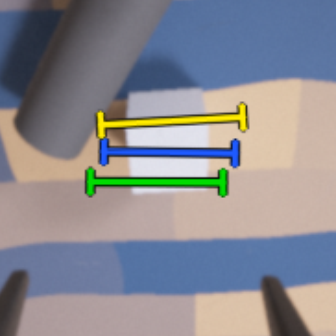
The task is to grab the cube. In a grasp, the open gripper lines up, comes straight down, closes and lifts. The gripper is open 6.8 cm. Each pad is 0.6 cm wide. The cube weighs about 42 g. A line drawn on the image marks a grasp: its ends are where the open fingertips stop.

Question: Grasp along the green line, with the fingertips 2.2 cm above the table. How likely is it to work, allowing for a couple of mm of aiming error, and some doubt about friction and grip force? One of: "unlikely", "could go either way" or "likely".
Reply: unlikely
